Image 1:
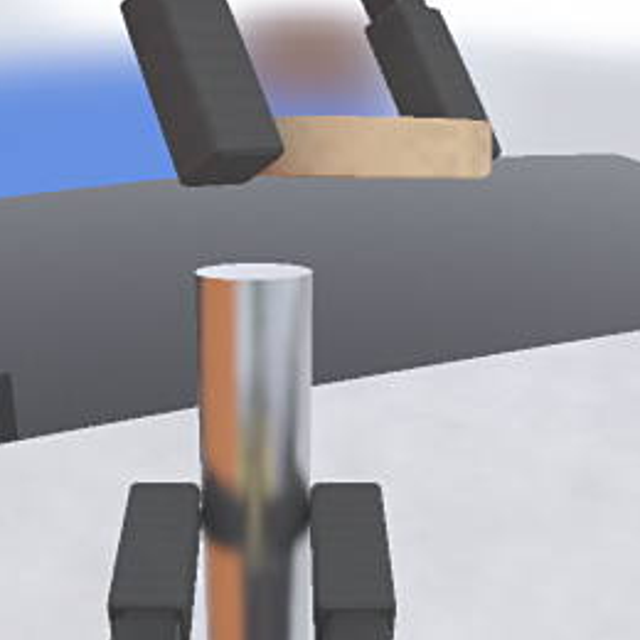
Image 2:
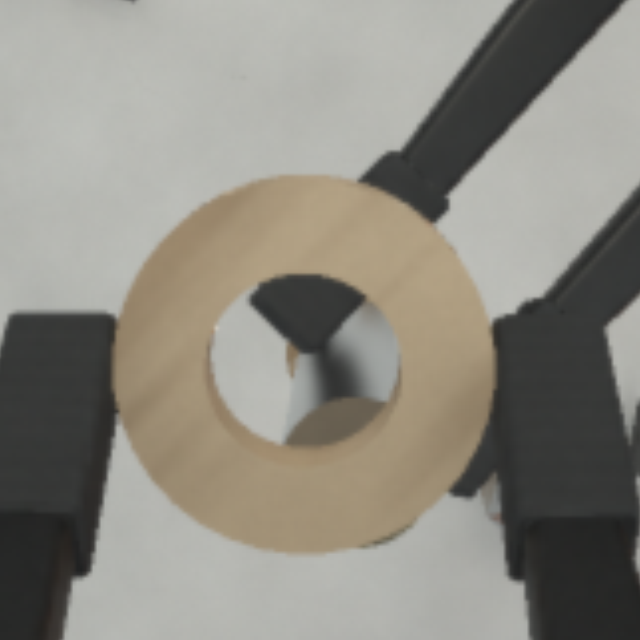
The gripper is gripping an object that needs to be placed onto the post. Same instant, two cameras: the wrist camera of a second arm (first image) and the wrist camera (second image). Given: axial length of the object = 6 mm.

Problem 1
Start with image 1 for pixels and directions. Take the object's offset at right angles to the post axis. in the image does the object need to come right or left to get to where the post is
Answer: left
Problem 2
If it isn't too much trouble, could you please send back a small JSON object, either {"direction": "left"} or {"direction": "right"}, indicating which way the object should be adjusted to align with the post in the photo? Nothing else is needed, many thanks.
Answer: {"direction": "left"}
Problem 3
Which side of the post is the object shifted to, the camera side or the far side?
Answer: The camera side, 6.1 mm.
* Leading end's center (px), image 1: (359, 172)
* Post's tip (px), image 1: (253, 271)
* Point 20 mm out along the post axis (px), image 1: (253, 104)
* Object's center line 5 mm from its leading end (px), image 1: (359, 128)
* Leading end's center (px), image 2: (305, 356)
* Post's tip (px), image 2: (356, 473)
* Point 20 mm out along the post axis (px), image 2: (357, 540)
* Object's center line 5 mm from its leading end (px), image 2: (303, 368)
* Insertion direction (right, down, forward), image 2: [0.00, -0.10, 0.99]
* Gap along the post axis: 12.2 mm
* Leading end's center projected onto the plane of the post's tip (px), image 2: (309, 330)
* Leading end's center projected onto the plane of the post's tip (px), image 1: (357, 279)
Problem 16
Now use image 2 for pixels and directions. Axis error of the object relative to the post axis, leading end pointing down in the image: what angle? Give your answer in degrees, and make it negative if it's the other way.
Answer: 0
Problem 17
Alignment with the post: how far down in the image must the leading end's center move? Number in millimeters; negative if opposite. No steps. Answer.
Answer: 13.0
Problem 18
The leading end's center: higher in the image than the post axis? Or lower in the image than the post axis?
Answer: Higher
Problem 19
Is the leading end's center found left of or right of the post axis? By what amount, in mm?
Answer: Left, 4.2 mm
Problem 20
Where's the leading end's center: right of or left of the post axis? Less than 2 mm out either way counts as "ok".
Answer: Left
